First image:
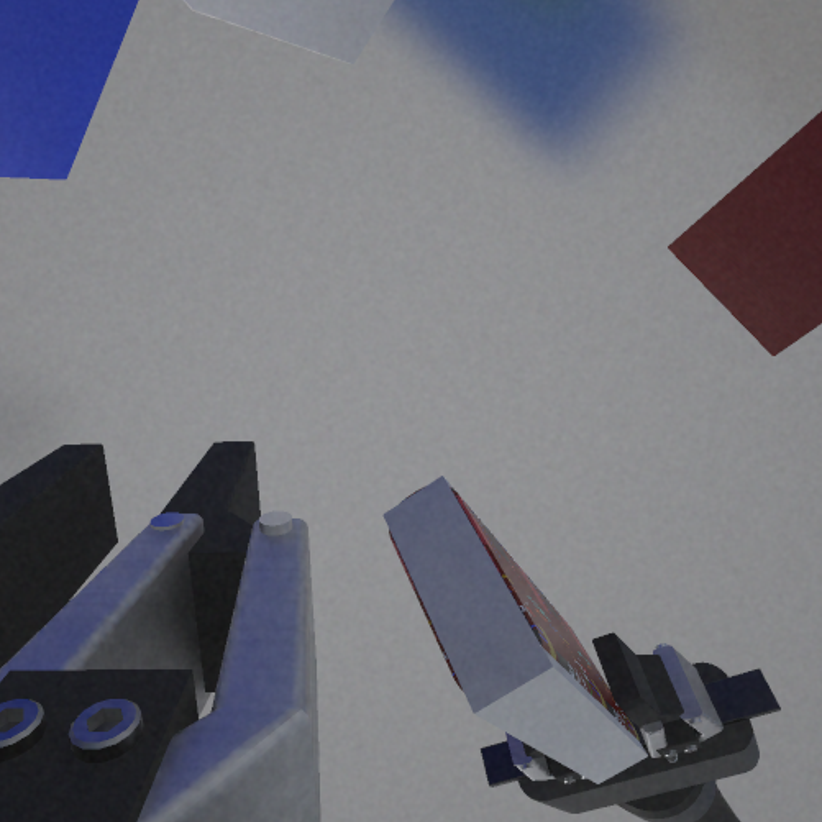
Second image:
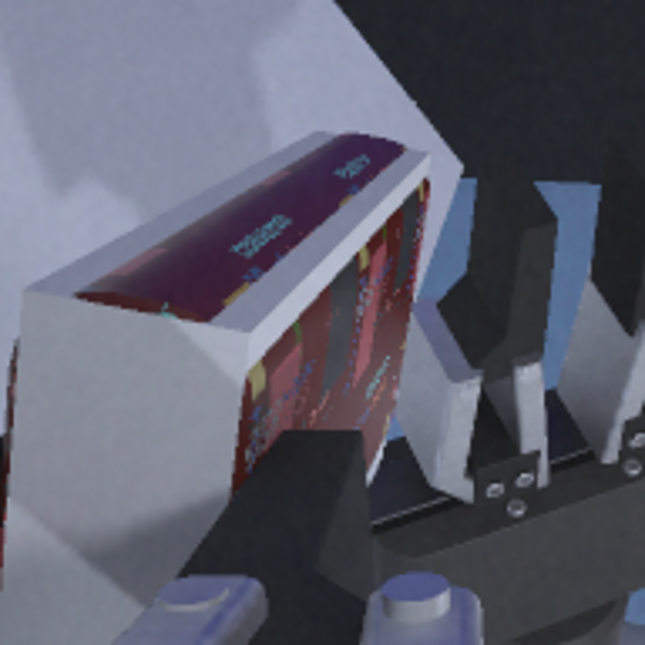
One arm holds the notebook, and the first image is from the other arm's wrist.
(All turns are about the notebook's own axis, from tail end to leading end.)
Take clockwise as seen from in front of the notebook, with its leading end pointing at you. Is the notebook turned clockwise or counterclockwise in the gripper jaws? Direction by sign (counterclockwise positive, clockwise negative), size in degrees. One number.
13
